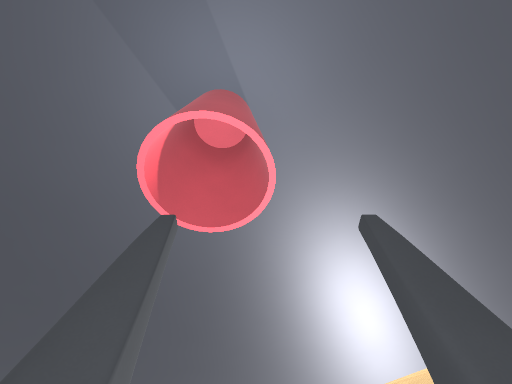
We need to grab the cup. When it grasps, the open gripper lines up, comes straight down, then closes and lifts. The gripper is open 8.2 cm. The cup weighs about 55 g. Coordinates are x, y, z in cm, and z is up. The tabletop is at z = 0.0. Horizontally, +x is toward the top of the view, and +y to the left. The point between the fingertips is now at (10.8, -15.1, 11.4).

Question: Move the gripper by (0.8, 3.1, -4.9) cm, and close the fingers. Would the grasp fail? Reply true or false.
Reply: false
